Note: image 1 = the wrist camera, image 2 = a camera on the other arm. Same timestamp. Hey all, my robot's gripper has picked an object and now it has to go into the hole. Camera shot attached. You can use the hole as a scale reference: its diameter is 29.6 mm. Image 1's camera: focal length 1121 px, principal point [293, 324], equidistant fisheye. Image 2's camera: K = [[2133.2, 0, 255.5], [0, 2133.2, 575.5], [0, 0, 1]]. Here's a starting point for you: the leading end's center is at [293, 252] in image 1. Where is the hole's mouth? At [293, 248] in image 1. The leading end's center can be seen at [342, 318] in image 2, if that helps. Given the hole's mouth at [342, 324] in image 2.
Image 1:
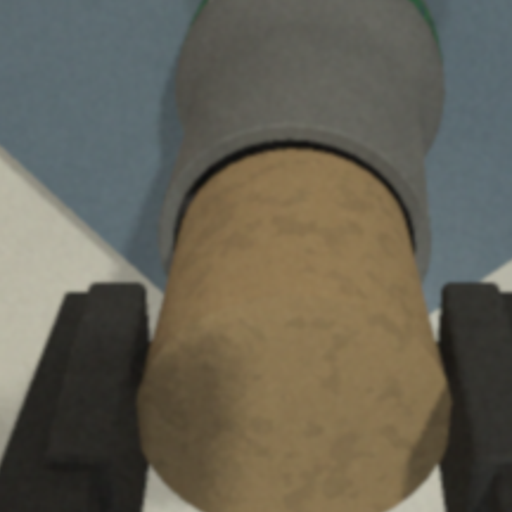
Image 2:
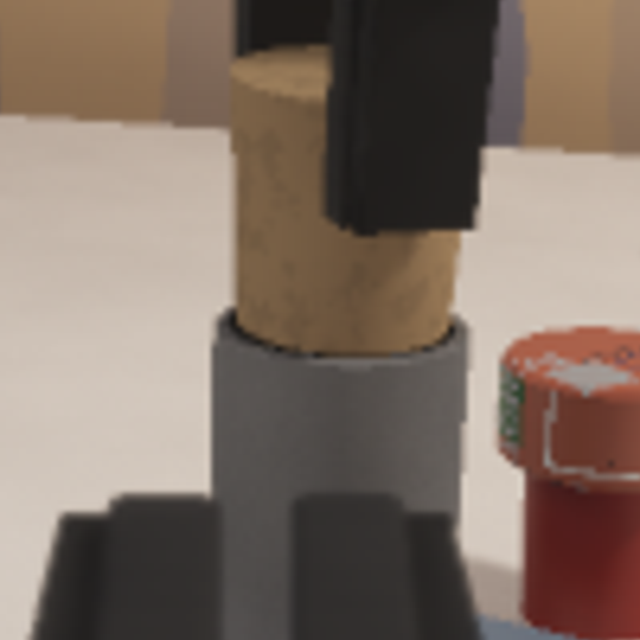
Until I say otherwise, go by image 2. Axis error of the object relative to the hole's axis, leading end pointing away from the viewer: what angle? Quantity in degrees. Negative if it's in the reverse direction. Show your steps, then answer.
If it were straight, the object would be seen about 74° from end-on
It's seen about 71° from end-on
Its rear end leans 74 - 71 = 3° toward the viewer, so its leading end points away from the viewer
Answer: 3
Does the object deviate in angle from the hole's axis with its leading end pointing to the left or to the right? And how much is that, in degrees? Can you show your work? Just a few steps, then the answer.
Leading end at [342, 318]
10 mm back along its center line: [346, 243]
If it were straight, that would be at [345, 242]
The difference has a component of 1.3 px to the right
At about 7.83 px/mm, that's 1.3 / 7.83 = 0.2 mm
Its rear end leans asin(0.2 / 10) = 1° that way, so its leading end points to the left
Answer: Left, 1°
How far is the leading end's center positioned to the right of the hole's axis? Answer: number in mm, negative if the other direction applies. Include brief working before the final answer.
Leading end at [342, 318], hole at [342, 324]
Gap along the axis ≈ 0.9 mm
Pushed straight in, it lands at [342, 324]
Its miss has a component of 0.2 px to the right
Scale that way ≈ 7.7 px/mm
Offset = 0.2 / 7.7 = 0.0 mm
Answer: 0.0
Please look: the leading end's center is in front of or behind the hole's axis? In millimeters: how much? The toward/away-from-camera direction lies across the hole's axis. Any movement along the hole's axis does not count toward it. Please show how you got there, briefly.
Image 2: leading end at [342, 318], hole at [342, 324]
Image 1: leading end at [293, 252], hole at [293, 248]
Let g be the gap along the axis, d the offset away from image 2's camera, and s the offset to the right in image 2
s ≈ 0.0 mm
In image 2 it looks 0.9 mm out along the axis: 0.96 g + 0.28 d = 0.9
In image 1 it looks 0.1 mm across the axis (right is positive): -0.96 d + 0.27 s = 0.1
Solving: g = 1.0 mm, d = -0.1 mm
Answer: In front, 0.1 mm
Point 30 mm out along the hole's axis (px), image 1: [277, 407]
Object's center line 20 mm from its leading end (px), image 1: [293, 353]
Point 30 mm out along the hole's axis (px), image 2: [350, 91]
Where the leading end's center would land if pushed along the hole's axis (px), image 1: [294, 248]
